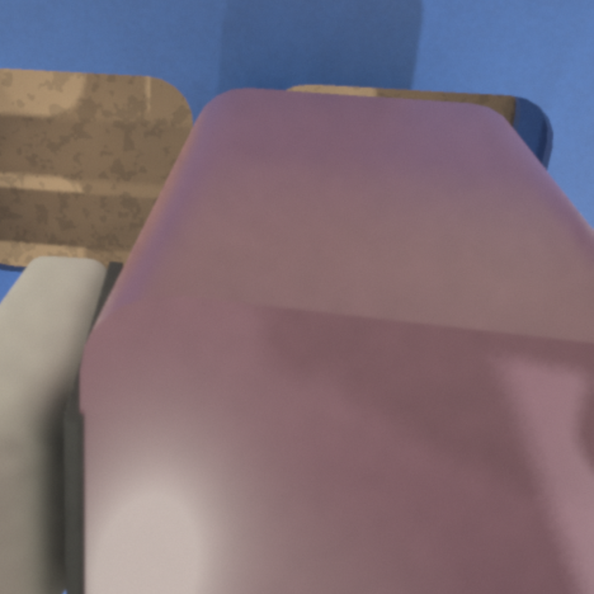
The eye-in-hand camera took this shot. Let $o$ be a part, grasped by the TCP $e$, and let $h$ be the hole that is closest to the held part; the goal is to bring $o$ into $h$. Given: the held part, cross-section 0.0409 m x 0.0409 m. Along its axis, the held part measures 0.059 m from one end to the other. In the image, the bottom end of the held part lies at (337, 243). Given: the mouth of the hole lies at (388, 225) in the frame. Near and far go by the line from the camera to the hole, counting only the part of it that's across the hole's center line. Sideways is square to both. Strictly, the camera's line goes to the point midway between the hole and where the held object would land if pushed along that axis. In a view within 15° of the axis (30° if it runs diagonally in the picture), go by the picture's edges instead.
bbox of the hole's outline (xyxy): [239, 82, 564, 356]
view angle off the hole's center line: 24°
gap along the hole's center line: 13.6 mm
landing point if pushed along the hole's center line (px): (329, 207)
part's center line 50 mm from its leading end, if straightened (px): (394, 494)
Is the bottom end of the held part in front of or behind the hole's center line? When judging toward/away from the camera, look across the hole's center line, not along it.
in front
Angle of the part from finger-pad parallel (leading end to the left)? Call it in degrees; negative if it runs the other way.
-6
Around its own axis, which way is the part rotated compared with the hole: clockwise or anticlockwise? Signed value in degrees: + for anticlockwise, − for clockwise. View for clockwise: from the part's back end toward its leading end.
0
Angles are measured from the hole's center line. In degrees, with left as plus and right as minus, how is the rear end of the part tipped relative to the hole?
+4°
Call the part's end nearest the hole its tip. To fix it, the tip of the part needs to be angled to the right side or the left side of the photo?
It needs to be angled to the left side.
